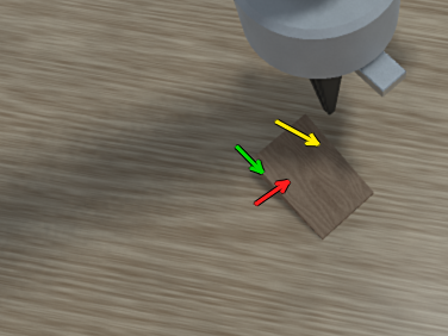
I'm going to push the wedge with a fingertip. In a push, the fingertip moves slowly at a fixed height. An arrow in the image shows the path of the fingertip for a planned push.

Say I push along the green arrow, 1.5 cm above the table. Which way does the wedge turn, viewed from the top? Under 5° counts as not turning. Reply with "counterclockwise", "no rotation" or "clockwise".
counterclockwise
